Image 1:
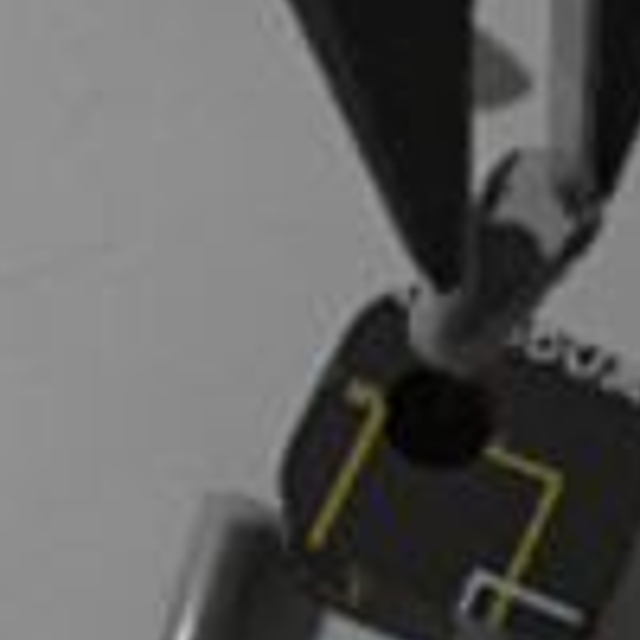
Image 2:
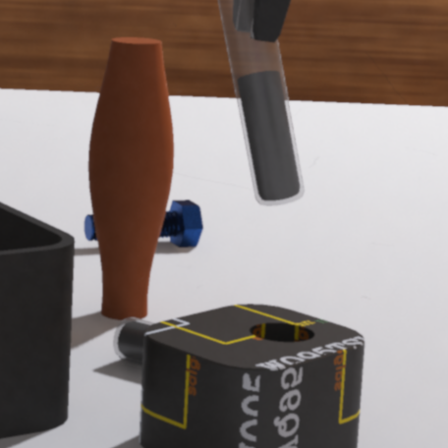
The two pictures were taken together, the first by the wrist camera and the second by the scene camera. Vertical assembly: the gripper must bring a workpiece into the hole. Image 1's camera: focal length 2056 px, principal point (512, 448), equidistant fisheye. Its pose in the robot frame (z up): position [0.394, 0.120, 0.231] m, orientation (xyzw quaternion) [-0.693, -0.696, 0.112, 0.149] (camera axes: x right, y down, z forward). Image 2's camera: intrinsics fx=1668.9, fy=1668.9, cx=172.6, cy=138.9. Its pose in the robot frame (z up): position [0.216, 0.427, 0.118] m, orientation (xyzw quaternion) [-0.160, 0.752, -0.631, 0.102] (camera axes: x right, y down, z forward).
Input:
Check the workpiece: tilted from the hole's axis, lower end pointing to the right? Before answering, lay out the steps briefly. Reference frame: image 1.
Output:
Lower end at (457, 327)
30 mm back along its center line: (512, 249)
If it were straight, that would be at (467, 178)
The difference has a component of 48.4 px to the right
At about 11.95 px/mm, that's 48.4 / 11.95 = 4.1 mm
Its rear end leans asin(4.1 / 30) = 8° that way, so its lower end points to the left
So: no

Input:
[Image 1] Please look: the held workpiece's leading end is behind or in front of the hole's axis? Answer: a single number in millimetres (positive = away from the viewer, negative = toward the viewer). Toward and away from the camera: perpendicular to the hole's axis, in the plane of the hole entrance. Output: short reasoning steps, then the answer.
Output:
Image 1: lower end at (457, 327), hole at (440, 415)
Image 2: lower end at (280, 198), hole at (282, 332)
Let g be the gap along the axis, d the offset away from image 1's camera, and s the offset to the right in image 1
s ≈ 1.2 mm
In image 1 it looks 8.7 mm out along the axis: 0.38 g + 0.93 d - 0.01 s = 8.7
In image 2 it looks 25.6 mm out along the axis: 0.96 g - 0.1 d - 0.27 s = 25.6
Solving: g = 26.8 mm, d = -1.6 mm
So: -1.6

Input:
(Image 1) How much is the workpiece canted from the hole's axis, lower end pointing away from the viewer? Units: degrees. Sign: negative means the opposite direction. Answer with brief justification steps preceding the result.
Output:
Lower end at (457, 327)
30 mm back along its center line: (512, 249)
If it were straight, that would be at (467, 178)
The difference has a component of 62.9 px toward the viewer
At about 10.55 px/mm, that's 62.9 / 10.55 = 6.0 mm
Its rear end leans asin(6.0 / 30) = 12° that way, so its lower end points away from the viewer
So: 12

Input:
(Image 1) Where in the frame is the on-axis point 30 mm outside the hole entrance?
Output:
(446, 298)

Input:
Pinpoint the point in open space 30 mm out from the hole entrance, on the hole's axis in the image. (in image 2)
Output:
(291, 183)

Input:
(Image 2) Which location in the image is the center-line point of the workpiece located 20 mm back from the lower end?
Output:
(262, 99)

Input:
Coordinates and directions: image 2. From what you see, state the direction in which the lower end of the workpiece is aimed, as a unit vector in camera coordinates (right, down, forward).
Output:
[0.19, 0.96, 0.22]

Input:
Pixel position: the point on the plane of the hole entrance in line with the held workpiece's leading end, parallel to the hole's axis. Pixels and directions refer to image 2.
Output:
(272, 332)

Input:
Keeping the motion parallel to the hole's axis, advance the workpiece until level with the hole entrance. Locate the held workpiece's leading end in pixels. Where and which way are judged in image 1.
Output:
(450, 429)
